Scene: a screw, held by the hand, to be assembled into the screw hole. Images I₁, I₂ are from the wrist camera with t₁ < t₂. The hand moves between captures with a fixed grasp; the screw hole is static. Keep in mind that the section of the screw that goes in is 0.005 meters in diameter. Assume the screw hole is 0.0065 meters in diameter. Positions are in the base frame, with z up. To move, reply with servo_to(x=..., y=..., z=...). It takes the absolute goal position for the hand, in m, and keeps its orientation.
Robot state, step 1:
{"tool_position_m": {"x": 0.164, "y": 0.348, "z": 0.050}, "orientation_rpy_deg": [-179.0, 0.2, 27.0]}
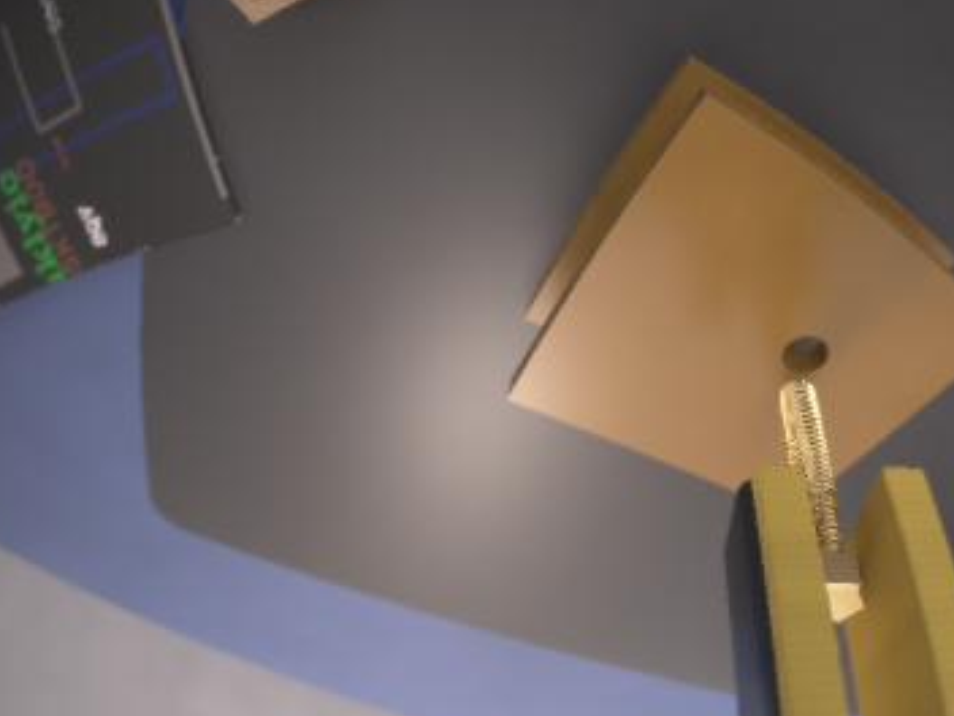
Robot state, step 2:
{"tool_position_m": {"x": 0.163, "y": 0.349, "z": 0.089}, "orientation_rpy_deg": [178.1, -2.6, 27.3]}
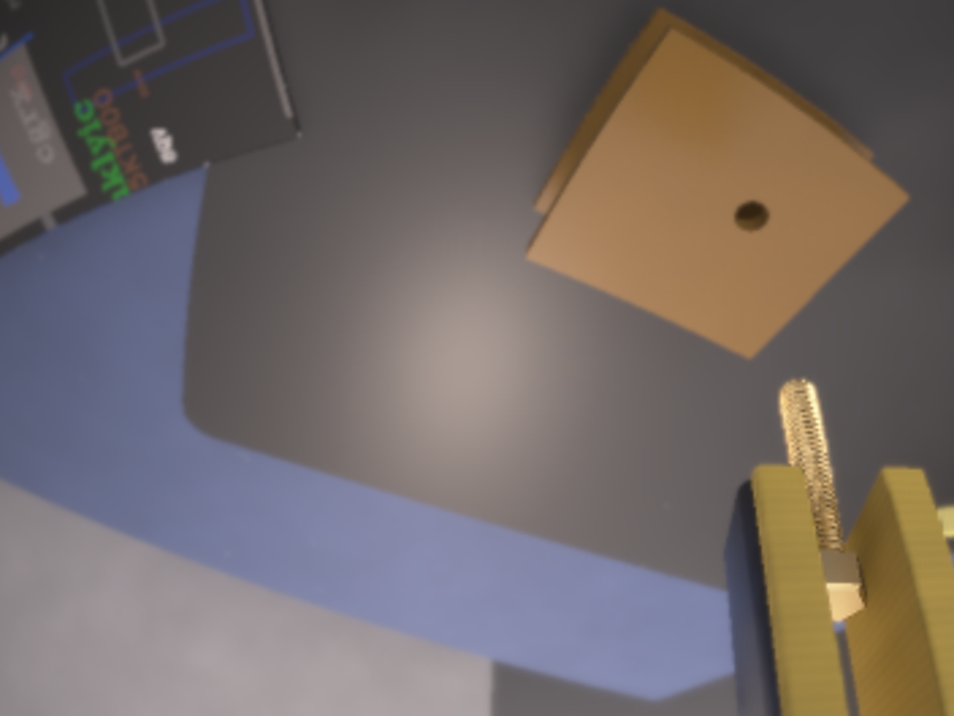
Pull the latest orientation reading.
[178.1, -2.6, 27.3]

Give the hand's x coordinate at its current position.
0.163
